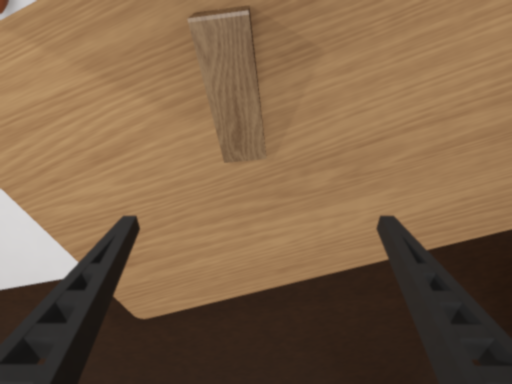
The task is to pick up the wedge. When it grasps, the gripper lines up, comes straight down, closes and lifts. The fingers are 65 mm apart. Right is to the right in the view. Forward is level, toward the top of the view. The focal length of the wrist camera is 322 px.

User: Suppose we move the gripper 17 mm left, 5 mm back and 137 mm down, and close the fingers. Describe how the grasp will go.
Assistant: The fingers miss it, and close on air.

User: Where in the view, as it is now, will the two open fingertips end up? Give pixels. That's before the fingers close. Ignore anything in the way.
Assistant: (179, 83) and (282, 83)
